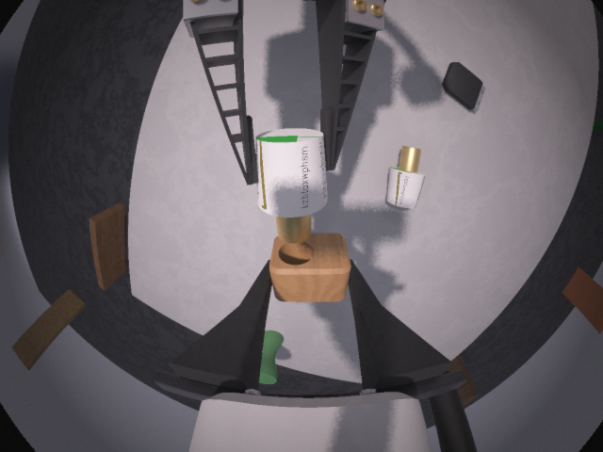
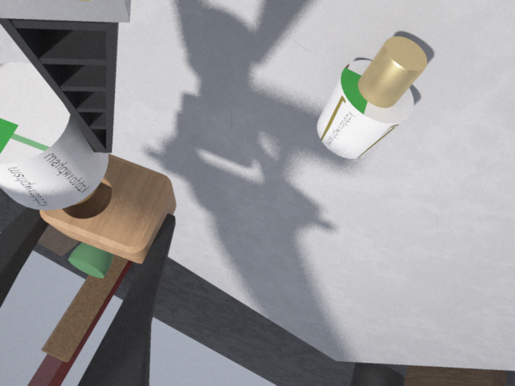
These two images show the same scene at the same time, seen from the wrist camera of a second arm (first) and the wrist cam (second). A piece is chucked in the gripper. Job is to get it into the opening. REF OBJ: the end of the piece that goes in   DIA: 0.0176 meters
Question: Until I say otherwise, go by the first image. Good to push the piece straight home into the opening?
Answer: Yes. It's lined up and straight, so guide it straight in.
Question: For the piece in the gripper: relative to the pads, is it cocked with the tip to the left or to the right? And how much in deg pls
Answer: Right, 0.1°
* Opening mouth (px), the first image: (296, 252)
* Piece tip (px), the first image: (294, 233)
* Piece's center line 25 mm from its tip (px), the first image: (292, 189)
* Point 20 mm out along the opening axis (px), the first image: (294, 222)
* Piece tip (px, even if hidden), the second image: (73, 182)
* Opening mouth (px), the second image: (85, 194)
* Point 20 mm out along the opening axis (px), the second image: (69, 175)
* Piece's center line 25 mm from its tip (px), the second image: (48, 153)
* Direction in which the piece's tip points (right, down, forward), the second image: [-0.11, 0.32, 0.94]
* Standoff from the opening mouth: 13.7 mm
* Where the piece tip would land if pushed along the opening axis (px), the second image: (84, 194)
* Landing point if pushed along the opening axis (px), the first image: (295, 252)
